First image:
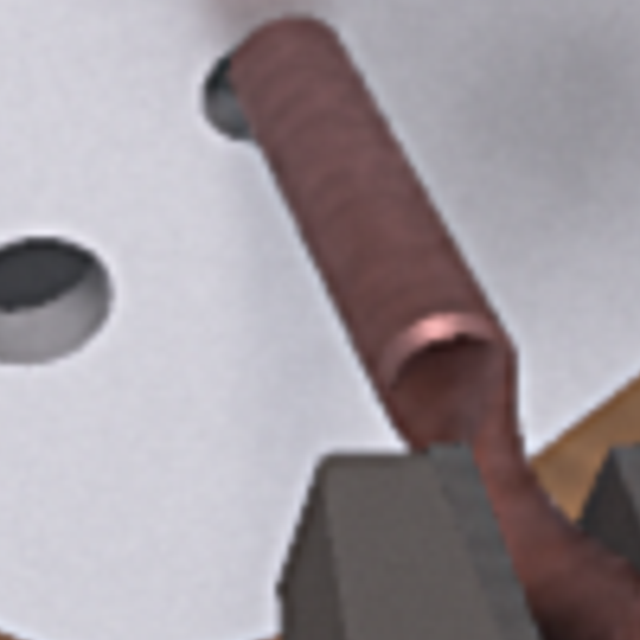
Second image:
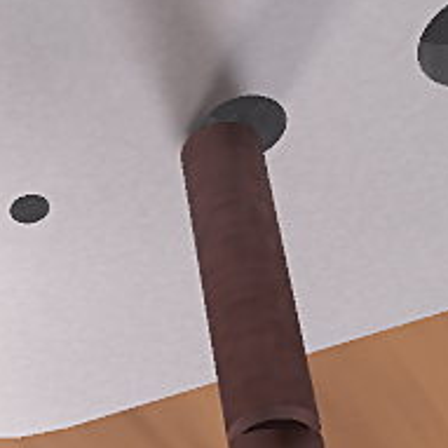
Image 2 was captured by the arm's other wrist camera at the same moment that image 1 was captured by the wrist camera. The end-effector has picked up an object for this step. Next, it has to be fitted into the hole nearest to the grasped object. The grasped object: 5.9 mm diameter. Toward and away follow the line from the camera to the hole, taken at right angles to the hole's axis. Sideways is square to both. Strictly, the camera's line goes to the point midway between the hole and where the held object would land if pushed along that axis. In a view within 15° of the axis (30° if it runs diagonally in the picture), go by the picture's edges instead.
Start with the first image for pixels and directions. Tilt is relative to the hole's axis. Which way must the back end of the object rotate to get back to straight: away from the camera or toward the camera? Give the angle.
Away from the camera, 2.3°

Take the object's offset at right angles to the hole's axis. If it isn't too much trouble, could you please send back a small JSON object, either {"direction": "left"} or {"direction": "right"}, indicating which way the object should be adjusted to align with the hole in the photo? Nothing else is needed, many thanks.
{"direction": "left"}

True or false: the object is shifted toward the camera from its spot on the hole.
True
